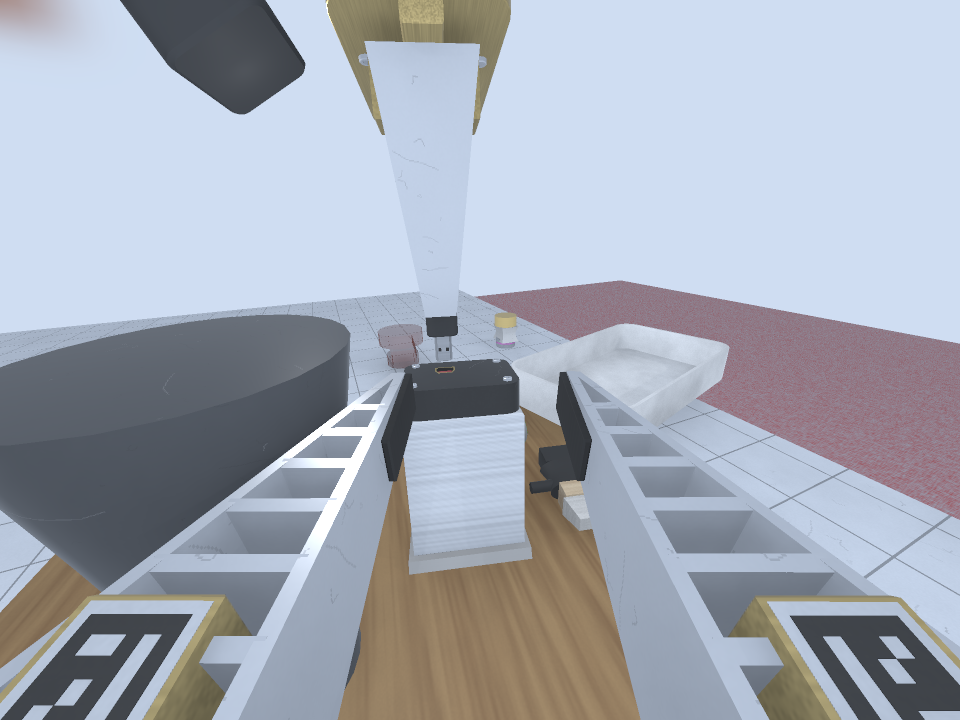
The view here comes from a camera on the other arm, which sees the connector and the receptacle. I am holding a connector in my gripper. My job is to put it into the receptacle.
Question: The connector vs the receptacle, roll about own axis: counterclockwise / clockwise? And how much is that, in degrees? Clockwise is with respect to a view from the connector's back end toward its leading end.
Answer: Hard to tell from this view: probably between 12 degrees clockwise and 16 degrees counterclockwise. A closer look or another angle would help.
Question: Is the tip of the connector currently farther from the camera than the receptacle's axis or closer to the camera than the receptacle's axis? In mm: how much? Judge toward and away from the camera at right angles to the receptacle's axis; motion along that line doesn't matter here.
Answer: 0.0 mm
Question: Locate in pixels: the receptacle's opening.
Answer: (445, 370)
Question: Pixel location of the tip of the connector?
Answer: (444, 359)
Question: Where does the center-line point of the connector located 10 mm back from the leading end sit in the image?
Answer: (442, 338)
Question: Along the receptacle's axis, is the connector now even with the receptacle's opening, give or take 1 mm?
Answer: No
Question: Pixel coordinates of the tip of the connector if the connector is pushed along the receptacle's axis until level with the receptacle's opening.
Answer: (445, 370)
